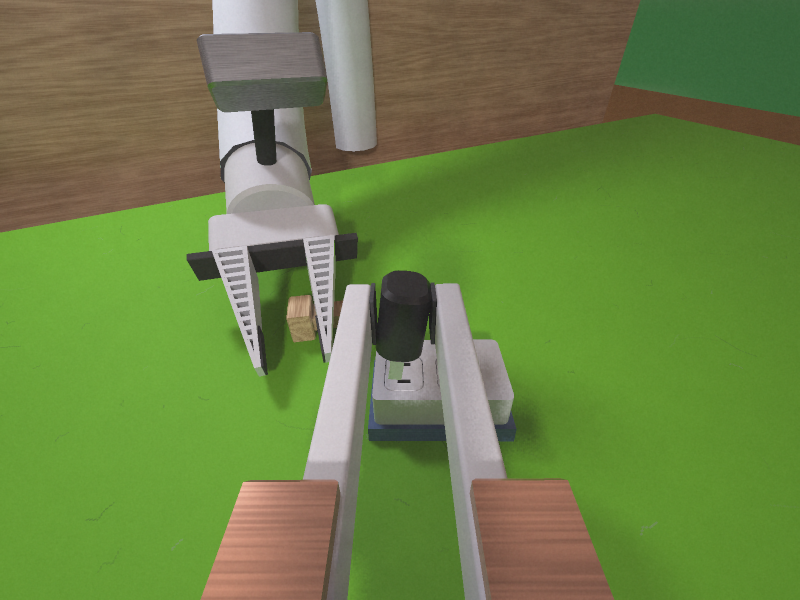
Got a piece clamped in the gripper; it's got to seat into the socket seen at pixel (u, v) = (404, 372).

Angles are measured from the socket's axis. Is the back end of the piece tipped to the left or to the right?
right
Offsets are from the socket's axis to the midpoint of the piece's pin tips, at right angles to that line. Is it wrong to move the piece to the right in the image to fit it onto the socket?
No
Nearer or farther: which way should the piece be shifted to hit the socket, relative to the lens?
Farther
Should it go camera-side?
No.
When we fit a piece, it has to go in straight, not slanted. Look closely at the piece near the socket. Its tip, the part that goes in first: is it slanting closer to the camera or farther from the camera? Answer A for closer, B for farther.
A
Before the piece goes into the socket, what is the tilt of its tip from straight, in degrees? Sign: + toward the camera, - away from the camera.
+3°
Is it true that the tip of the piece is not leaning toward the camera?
No
